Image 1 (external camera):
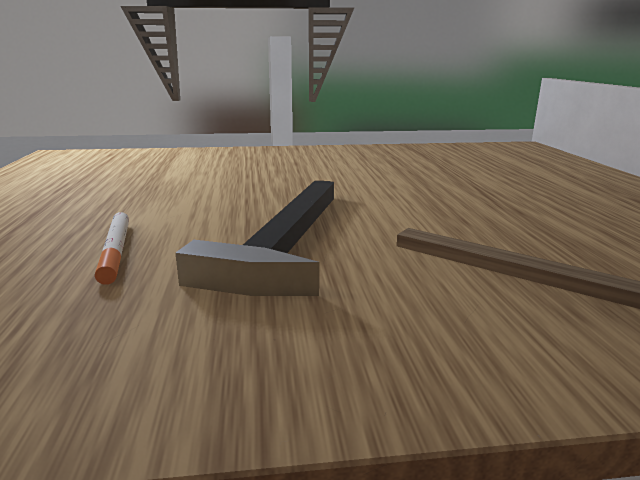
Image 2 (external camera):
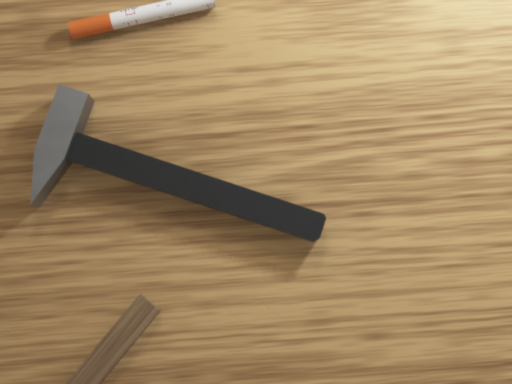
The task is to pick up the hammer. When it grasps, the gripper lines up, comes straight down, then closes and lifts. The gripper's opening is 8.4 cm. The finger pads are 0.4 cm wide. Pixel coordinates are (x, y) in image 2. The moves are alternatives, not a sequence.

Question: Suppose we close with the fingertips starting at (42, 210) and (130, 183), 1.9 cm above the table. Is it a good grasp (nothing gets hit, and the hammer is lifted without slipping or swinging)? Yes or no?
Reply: No

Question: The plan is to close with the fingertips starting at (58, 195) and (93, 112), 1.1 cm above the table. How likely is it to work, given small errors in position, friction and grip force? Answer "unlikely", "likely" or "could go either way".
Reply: likely
